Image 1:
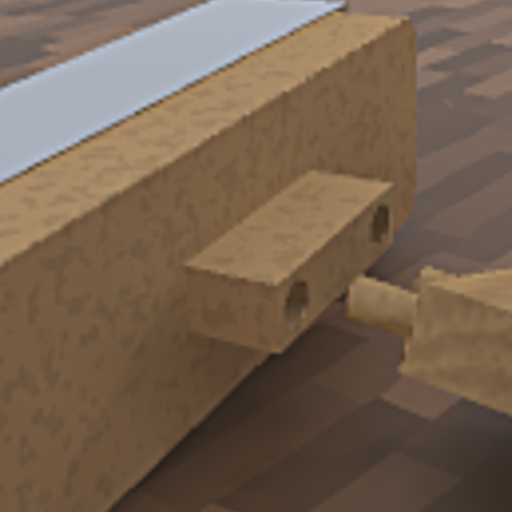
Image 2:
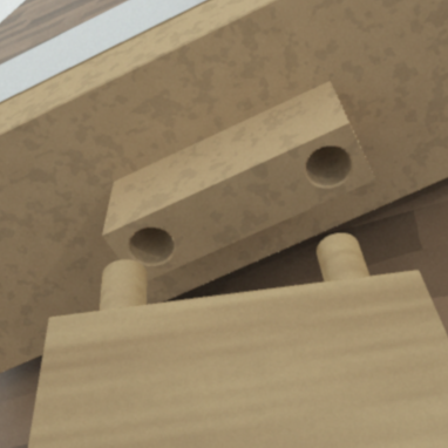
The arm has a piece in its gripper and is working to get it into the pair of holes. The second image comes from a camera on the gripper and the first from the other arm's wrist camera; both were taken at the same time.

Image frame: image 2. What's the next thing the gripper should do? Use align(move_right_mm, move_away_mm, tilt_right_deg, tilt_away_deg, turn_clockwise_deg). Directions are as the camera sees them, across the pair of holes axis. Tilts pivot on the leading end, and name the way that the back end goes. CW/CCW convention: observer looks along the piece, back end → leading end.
align(1.6, -2.6, -2, -8, -22)
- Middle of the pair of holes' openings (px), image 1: [341, 261]
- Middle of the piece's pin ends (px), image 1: [388, 289]
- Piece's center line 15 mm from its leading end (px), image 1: [478, 320]
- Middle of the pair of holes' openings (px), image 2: [238, 207]
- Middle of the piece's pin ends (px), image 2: [232, 259]
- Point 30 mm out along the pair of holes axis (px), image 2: [252, 349]
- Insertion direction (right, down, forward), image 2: [-0.08, -0.43, 0.90]
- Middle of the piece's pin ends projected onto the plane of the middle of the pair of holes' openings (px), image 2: [229, 222]
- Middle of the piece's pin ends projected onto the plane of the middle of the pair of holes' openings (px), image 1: [334, 278]
